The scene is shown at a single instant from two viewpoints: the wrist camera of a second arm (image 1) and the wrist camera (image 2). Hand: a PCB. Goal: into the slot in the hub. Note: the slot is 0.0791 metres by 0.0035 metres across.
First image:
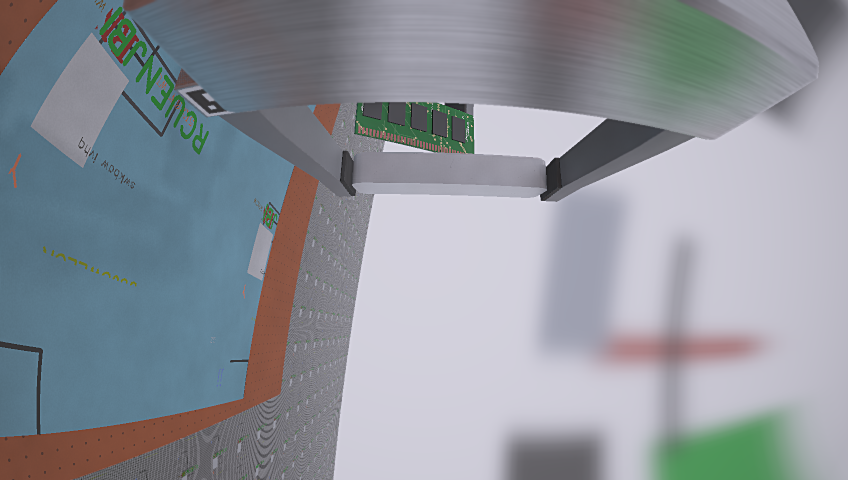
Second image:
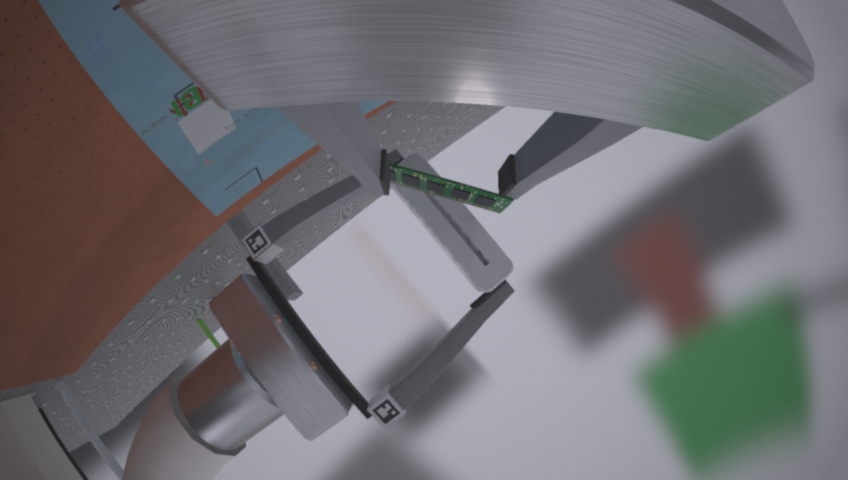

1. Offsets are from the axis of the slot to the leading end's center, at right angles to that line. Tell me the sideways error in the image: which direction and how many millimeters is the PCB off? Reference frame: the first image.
Left, 11.4 mm
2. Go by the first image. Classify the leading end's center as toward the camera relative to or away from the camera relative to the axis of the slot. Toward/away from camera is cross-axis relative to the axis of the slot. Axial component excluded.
Away
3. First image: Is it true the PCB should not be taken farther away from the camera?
Yes
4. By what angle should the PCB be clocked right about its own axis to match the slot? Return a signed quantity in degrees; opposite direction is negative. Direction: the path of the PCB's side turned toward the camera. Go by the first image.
-35.0
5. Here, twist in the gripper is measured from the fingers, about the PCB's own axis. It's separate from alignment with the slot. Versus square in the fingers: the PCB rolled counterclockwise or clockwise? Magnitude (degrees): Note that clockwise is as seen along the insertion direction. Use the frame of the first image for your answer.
Clockwise, 14.6°
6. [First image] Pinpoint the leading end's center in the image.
[420, 148]
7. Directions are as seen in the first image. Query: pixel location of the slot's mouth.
[442, 160]
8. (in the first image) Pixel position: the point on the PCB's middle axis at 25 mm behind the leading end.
[421, 107]
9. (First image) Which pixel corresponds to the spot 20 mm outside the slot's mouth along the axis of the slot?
[442, 125]
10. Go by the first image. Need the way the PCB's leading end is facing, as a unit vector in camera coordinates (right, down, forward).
[-0.02, 1.00, -0.07]
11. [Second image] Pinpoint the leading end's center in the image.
[438, 194]
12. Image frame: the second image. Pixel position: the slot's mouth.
[446, 214]
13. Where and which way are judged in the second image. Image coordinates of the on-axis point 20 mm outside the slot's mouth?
[449, 207]
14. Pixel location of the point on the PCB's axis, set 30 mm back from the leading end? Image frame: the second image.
[442, 179]
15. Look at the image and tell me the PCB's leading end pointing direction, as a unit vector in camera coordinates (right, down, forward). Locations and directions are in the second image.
[-0.02, 0.14, 0.99]
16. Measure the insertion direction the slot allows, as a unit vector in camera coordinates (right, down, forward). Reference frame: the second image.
[-0.02, 0.14, 0.99]
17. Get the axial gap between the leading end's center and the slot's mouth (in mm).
7.2 mm
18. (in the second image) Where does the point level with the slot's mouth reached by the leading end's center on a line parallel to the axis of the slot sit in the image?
[438, 197]
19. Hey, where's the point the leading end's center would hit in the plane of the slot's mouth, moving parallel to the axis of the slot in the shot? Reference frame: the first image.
[420, 161]
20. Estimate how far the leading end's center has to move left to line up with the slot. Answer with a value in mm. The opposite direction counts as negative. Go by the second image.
-4.9
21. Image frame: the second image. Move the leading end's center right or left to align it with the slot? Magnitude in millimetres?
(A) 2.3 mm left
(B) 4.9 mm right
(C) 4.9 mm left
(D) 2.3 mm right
B
